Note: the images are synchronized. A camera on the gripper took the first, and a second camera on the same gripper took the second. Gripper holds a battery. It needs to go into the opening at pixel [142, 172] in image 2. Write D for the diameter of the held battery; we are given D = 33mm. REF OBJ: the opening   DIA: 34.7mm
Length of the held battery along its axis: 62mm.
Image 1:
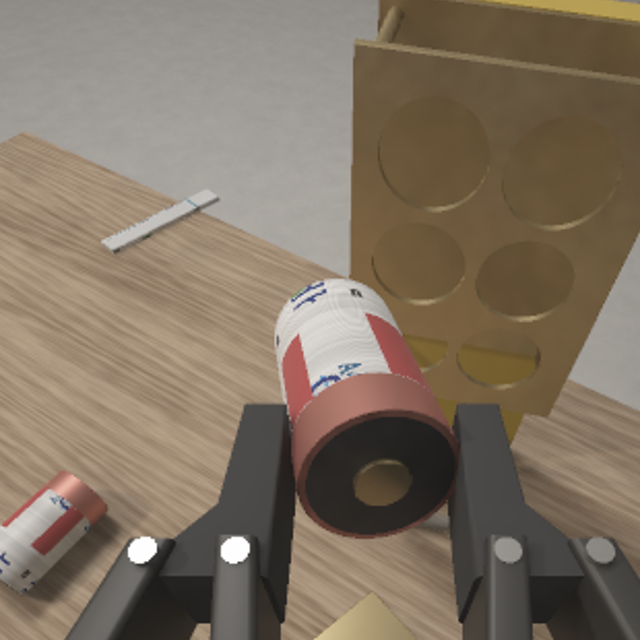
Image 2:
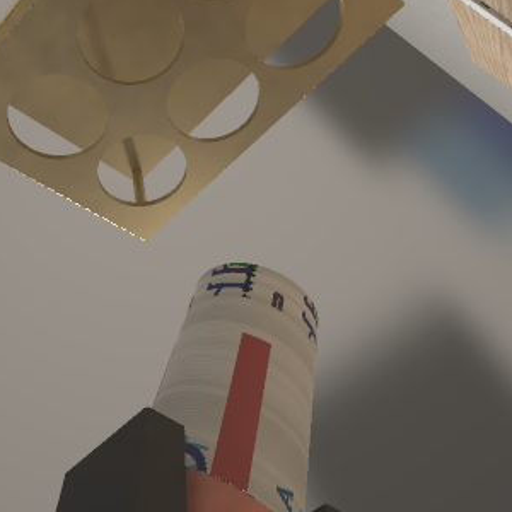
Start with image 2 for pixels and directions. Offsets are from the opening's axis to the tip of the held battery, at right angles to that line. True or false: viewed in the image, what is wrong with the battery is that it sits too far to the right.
True
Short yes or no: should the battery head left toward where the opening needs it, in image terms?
Yes
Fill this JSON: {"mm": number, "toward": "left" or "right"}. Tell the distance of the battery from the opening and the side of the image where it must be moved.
{"mm": 24, "toward": "left"}
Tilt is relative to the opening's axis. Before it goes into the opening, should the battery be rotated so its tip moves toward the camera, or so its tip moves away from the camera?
It should be rotated so its tip moves toward the camera.
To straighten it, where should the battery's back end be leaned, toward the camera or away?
It should be leaned away from the camera.
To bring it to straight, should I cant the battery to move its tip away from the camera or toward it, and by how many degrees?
Tip toward the camera, 8°
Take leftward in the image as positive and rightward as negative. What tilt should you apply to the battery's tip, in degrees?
26°
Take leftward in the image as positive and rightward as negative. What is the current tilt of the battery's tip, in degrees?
-26°
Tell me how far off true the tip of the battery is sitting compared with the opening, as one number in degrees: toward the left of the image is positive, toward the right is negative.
-26°
